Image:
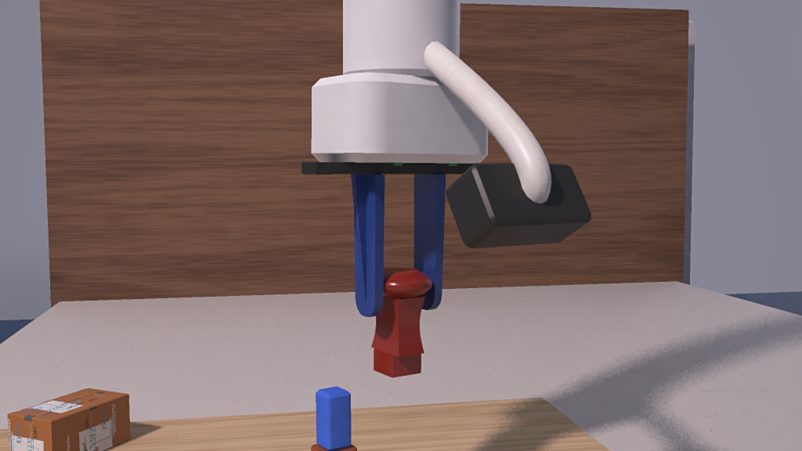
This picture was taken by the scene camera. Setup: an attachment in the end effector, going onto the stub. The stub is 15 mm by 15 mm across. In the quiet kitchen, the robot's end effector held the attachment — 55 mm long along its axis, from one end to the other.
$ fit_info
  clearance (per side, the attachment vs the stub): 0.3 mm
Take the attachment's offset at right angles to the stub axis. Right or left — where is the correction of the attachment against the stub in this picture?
Left

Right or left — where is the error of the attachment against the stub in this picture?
Right

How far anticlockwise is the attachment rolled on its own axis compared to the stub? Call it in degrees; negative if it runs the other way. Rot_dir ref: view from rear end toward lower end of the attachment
-1

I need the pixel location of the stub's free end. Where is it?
(333, 389)

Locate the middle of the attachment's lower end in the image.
(397, 371)

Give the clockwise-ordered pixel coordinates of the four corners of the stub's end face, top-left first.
(319, 389), (336, 386), (347, 390), (329, 393)

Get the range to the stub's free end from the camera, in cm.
45.6 cm

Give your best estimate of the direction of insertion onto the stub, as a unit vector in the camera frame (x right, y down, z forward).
[0.01, 1.00, 0.07]

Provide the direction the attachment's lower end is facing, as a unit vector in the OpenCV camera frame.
[-0.01, 1.00, 0.08]

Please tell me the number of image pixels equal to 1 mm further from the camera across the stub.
0.5

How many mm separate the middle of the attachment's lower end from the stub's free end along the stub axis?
10.7 mm

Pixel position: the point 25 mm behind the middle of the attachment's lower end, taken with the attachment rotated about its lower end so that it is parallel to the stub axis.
(396, 325)

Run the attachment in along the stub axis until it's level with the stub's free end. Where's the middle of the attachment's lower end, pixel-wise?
(397, 391)

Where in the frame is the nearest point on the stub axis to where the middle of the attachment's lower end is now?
(332, 370)

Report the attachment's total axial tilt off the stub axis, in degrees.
1
